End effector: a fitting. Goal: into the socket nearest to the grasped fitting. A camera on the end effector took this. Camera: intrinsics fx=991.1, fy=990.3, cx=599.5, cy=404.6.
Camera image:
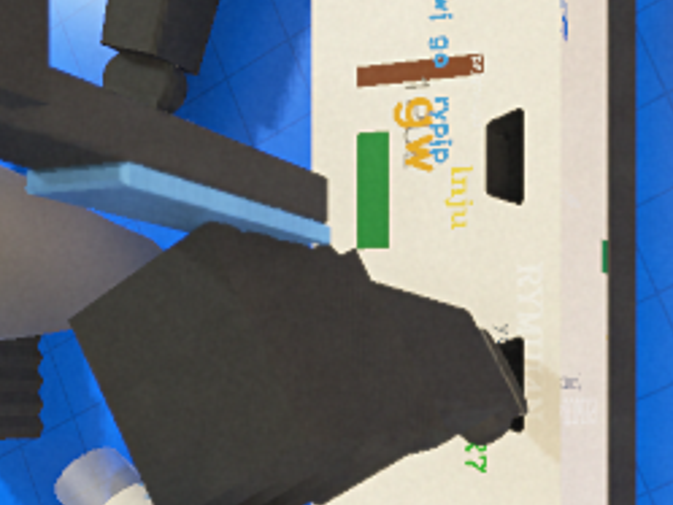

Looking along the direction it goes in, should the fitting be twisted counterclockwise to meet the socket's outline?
No.
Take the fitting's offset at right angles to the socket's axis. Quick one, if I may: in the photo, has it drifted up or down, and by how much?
Up, 0.8 mm
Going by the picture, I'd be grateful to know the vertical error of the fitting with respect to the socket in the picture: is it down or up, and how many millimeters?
Up, 0.8 mm
